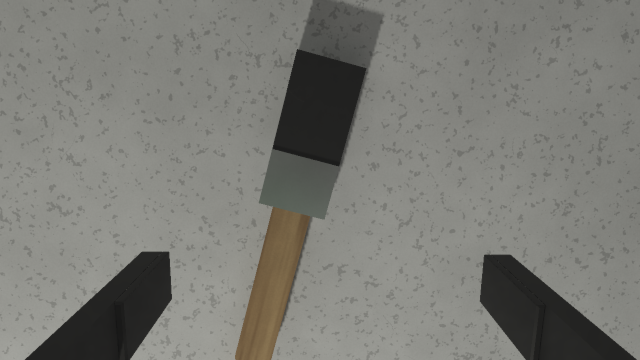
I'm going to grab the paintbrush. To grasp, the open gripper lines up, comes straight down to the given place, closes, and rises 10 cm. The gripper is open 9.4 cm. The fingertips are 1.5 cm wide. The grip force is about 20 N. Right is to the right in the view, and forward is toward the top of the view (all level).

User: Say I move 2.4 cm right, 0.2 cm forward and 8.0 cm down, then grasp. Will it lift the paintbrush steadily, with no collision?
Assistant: No.

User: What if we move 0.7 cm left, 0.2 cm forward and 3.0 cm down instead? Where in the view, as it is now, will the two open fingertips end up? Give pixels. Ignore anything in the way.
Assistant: (178, 235) and (433, 238)

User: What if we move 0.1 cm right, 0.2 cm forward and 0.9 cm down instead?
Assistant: (182, 258) and (473, 261)

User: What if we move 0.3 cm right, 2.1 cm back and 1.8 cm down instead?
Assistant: (199, 311) and (466, 313)

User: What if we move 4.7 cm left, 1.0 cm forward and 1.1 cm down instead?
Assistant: (30, 232) and (324, 235)

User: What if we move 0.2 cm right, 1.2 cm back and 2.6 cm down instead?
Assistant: (200, 277) and (456, 279)

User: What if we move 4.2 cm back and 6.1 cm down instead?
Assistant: (220, 306) and (425, 307)

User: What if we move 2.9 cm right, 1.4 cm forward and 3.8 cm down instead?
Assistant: (277, 200) and (522, 202)
